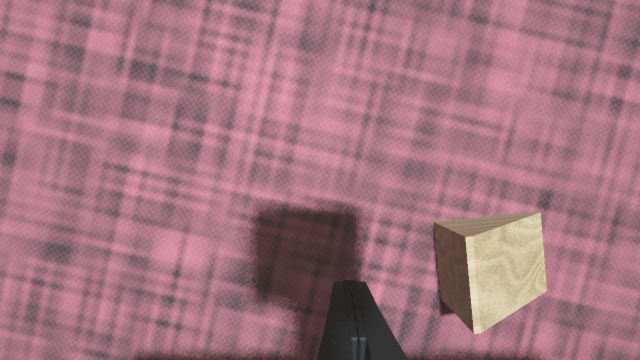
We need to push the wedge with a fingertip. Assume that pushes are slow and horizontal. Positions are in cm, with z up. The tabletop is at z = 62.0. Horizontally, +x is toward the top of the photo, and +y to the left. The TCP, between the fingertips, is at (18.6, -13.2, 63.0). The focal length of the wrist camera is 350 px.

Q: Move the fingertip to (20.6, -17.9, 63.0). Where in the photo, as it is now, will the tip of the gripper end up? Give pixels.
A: (494, 230)

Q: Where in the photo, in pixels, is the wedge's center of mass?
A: (487, 263)

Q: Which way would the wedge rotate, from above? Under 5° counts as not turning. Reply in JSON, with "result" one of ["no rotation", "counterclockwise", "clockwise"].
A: {"result": "clockwise"}
